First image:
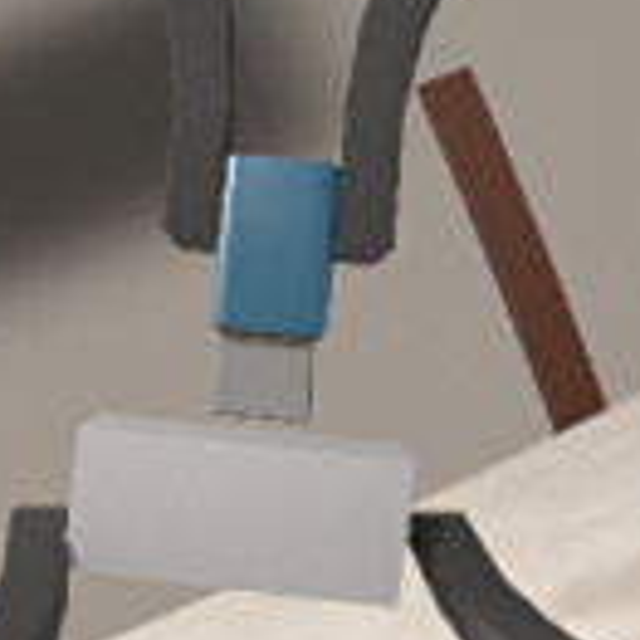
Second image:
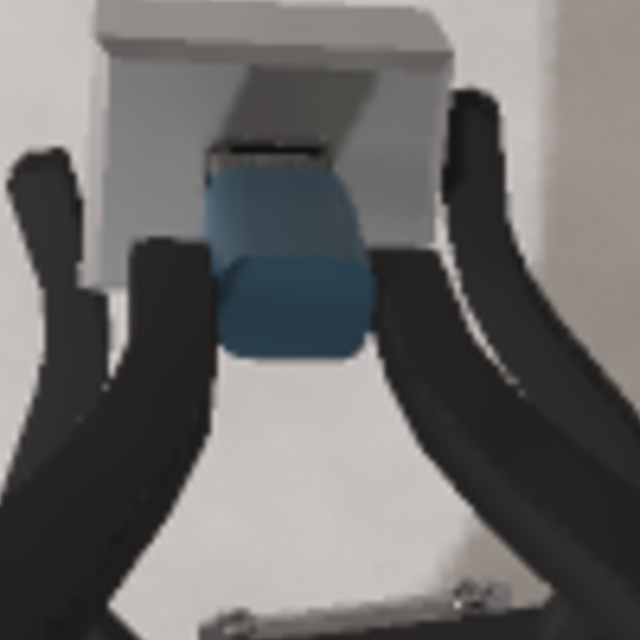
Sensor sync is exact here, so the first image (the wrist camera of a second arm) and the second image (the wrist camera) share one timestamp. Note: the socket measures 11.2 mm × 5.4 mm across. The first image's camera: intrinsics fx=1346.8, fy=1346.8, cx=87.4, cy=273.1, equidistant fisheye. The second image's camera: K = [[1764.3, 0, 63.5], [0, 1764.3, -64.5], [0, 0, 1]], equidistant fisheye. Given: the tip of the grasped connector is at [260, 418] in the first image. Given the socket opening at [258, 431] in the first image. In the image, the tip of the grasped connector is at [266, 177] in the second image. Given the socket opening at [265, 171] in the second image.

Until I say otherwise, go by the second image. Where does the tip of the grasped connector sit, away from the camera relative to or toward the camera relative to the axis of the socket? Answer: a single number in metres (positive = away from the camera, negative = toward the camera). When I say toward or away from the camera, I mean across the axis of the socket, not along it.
0.000
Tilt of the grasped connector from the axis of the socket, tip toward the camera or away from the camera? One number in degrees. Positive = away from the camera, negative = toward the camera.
0
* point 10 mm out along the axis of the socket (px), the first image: [268, 342]
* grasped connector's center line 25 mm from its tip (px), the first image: [282, 197]
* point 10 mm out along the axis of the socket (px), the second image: [274, 212]
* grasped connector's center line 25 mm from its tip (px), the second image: [291, 290]
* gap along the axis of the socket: 0.001 m
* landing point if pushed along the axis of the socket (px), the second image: [265, 171]
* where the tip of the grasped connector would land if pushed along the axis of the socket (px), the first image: [258, 431]
